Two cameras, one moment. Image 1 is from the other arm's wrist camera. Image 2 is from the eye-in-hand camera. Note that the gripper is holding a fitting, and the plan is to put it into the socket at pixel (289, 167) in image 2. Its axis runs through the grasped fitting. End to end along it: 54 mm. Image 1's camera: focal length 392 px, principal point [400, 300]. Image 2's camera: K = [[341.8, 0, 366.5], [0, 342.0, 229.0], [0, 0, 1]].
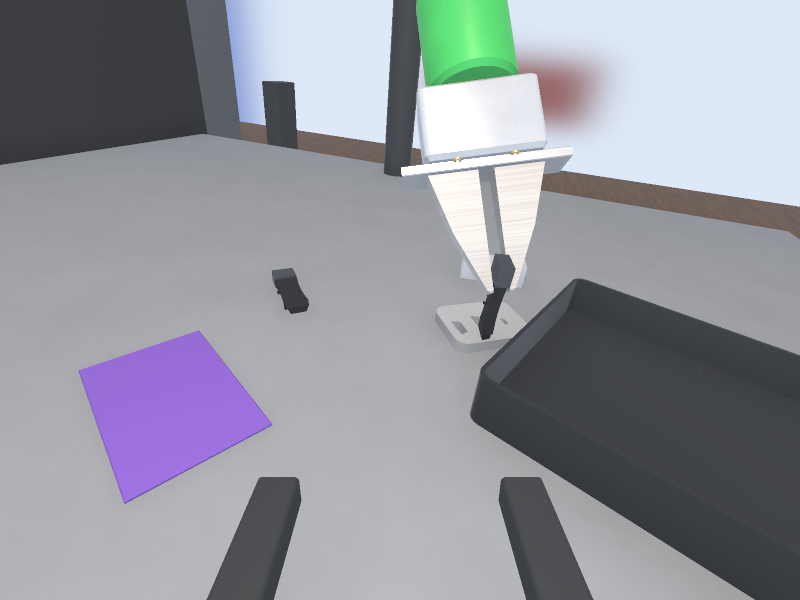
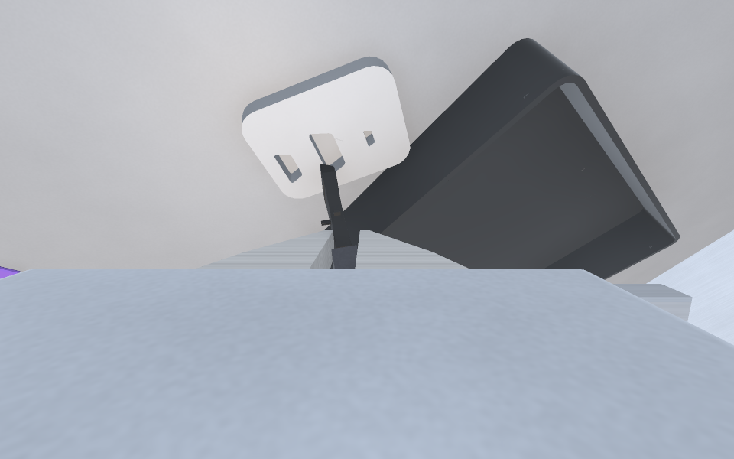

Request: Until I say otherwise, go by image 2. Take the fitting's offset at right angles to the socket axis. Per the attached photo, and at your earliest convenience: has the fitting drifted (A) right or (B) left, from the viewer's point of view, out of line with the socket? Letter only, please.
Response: A

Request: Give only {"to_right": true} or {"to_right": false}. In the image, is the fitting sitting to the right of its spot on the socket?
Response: {"to_right": true}

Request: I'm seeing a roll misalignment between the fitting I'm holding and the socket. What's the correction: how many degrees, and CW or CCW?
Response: 17° CCW

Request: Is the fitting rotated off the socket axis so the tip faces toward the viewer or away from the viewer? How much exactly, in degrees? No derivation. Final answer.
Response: Toward, 5°

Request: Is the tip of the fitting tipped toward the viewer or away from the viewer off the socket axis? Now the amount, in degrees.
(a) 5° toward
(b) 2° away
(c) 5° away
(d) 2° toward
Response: a

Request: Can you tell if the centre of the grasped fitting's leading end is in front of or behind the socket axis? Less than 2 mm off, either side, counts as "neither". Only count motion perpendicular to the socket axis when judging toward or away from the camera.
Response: Behind

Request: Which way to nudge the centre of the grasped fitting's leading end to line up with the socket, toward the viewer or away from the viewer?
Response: Toward

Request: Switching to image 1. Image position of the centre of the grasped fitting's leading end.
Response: [483, 332]

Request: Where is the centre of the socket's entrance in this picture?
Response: [459, 327]

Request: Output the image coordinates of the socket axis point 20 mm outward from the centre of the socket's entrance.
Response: [464, 301]

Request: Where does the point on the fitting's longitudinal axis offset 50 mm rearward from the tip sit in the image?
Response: [503, 267]

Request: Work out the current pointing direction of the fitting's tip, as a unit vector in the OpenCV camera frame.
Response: [-0.10, 0.80, 0.59]

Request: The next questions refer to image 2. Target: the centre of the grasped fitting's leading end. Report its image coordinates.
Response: [327, 176]

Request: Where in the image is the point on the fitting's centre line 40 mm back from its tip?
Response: [343, 256]

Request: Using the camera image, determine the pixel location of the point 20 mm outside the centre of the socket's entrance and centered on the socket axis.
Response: [292, 202]

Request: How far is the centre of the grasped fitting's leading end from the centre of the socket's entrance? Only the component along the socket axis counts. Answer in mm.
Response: 0.8 mm

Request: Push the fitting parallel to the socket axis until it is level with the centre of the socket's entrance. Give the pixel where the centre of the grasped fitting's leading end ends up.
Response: [327, 174]

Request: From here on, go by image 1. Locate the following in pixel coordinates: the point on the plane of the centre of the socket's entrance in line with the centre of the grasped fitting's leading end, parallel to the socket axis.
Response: [483, 333]

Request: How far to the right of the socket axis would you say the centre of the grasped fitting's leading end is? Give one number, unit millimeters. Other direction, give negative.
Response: 16.0

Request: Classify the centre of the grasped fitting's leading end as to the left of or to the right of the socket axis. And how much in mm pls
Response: Right, 16.0 mm
